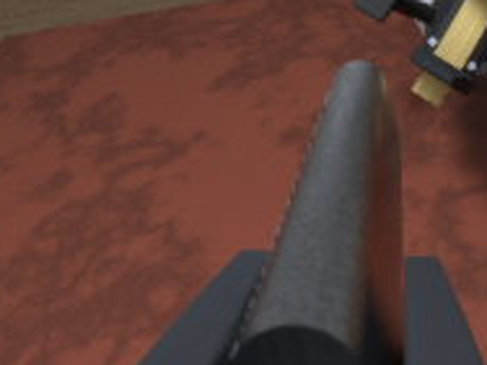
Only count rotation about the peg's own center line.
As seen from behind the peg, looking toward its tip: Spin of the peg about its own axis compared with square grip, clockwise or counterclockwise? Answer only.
counterclockwise
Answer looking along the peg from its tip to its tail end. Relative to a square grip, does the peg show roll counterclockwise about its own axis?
no
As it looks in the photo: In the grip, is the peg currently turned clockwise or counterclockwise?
counterclockwise
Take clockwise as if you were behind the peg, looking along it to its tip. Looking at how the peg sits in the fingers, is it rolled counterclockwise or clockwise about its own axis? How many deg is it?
counterclockwise, 13.7°
